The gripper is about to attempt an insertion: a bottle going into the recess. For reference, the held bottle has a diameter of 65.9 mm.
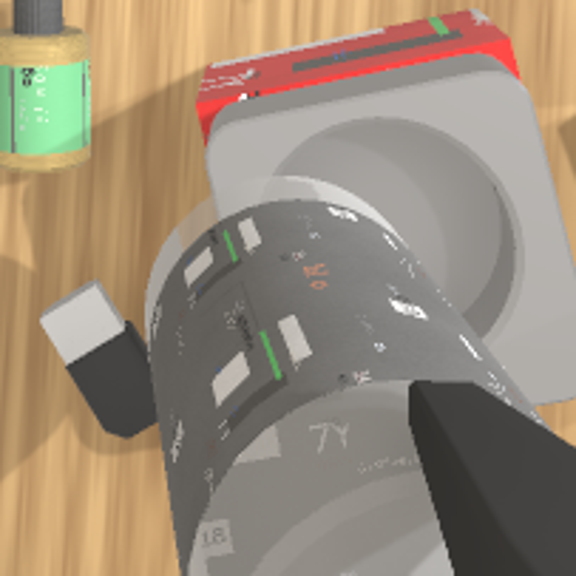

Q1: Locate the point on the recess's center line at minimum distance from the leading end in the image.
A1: (403, 318)
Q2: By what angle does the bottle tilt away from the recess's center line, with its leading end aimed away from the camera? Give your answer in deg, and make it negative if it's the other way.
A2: -1
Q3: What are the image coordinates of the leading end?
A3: (282, 312)
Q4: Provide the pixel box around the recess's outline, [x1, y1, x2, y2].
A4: [260, 124, 516, 376]
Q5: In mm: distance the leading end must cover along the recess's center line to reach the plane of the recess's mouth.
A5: 49.1 mm
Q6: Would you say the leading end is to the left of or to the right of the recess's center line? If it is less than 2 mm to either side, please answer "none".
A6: left
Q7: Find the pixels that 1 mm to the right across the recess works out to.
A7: 3.8
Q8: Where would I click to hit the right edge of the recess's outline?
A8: (515, 241)
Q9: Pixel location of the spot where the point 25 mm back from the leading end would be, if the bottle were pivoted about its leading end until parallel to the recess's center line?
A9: (282, 354)
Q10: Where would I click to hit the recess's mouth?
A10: (386, 250)
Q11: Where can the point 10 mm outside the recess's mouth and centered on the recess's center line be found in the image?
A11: (389, 262)
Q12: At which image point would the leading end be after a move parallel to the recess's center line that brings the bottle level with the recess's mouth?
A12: (282, 246)
